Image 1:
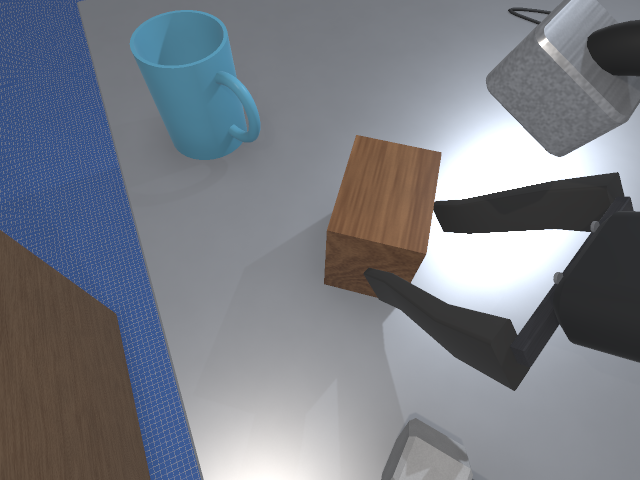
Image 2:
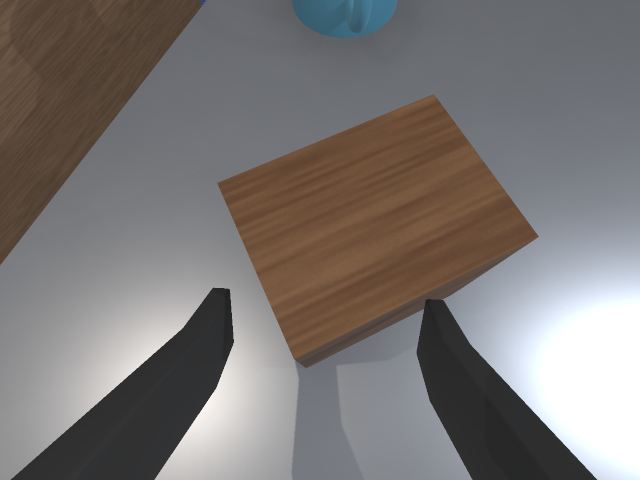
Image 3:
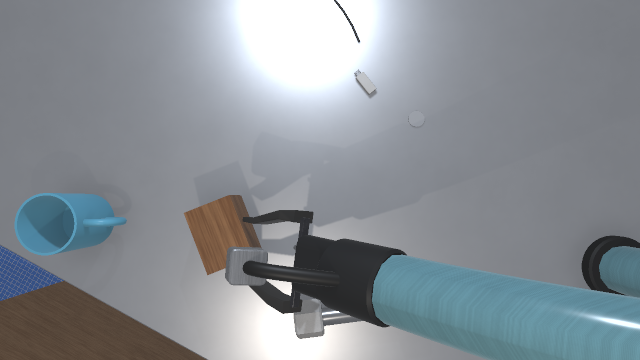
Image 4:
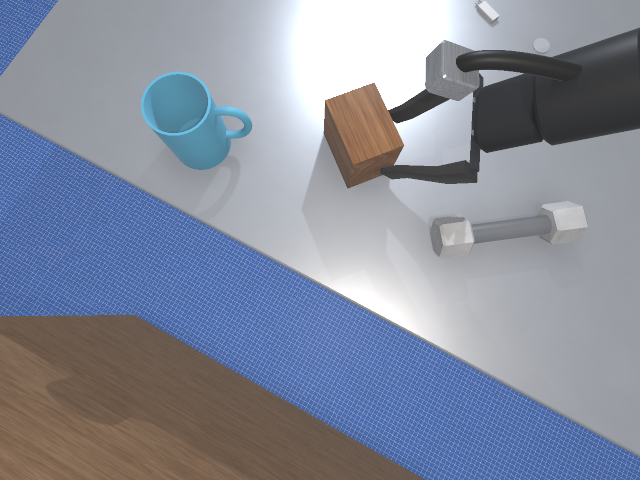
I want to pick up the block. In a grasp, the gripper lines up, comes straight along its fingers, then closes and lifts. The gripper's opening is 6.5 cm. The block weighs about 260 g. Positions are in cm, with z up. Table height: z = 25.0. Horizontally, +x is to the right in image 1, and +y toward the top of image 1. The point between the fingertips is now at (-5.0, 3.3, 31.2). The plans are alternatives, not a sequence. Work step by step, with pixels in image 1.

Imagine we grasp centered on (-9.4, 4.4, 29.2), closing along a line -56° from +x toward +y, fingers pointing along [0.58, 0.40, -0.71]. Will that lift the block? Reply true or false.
Open fingertips: (315, 216) and (368, 282)
Their height above the table: 4.2 cm
Way in: clear.
The fingers overlap it by 3.2 cm from their tips.
They meet a corner or a slope.
That's too steep for friction to hold.
Answer: false

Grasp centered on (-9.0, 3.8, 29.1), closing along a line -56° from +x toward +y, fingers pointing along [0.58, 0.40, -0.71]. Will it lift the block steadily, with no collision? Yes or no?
Open fingertips: (321, 223) and (374, 290)
Their height above the table: 4.1 cm
Way in: clear.
The fingers overlap it by 3.2 cm from their tips.
They meet a corner or a slope.
That's too steep for friction to hold.
Answer: No
